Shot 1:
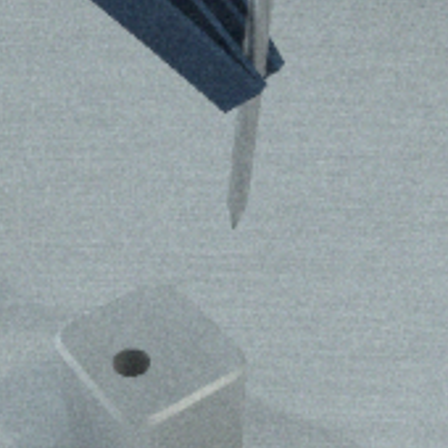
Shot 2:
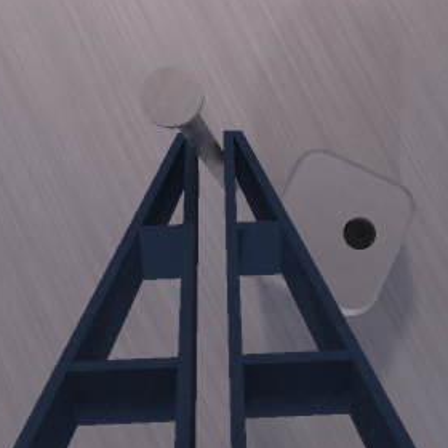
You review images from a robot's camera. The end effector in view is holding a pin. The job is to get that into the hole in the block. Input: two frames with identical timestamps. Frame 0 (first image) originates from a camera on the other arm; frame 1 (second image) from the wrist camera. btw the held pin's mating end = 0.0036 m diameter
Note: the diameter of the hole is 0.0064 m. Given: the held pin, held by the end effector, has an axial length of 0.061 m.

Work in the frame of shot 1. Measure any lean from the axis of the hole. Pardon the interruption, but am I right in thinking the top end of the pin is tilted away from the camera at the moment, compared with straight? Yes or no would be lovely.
Yes
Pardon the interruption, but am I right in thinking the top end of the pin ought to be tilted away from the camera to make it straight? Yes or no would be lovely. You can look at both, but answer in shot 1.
No
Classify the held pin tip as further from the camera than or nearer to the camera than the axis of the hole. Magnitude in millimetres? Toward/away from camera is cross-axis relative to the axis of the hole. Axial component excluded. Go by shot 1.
17.4 mm further
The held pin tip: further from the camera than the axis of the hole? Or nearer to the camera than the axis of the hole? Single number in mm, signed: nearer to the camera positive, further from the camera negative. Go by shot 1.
-17.4
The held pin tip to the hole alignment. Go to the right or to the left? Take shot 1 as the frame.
Left
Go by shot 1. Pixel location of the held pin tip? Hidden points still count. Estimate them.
[233, 228]
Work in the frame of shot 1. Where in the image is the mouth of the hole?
[131, 362]
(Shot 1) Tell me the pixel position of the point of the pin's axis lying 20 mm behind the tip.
[246, 127]
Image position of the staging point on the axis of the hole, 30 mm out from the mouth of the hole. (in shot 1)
[119, 225]
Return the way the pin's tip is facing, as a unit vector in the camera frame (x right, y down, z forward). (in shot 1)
[-0.02, 0.69, 0.72]
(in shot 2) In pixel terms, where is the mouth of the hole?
[359, 233]
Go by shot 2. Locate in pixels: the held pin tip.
[235, 188]
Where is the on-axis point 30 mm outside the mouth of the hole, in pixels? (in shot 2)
[377, 215]
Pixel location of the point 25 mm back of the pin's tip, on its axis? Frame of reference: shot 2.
[215, 159]
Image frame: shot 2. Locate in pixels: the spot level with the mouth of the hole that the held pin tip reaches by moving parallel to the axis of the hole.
[236, 199]
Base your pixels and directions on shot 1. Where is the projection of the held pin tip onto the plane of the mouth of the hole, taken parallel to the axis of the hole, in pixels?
[232, 288]
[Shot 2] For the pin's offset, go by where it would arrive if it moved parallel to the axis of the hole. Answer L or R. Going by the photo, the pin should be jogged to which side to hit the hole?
R
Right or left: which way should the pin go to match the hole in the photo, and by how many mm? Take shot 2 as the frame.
Right, 24.1 mm
